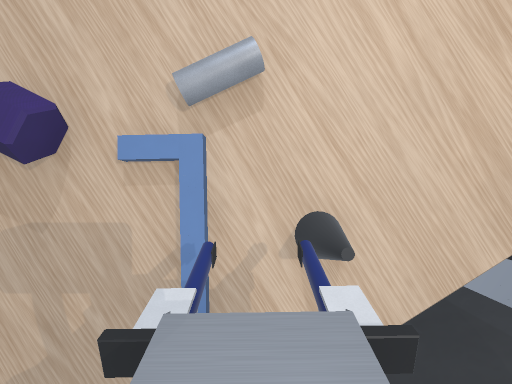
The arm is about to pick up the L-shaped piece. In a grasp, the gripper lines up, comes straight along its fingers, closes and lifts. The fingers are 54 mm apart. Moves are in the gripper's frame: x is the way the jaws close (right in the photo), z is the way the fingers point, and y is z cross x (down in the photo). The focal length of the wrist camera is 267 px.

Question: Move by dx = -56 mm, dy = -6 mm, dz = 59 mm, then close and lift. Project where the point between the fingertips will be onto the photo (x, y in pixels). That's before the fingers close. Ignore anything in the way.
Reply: [192, 212]

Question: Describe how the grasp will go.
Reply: It's held firmly, and lifts cleanly.
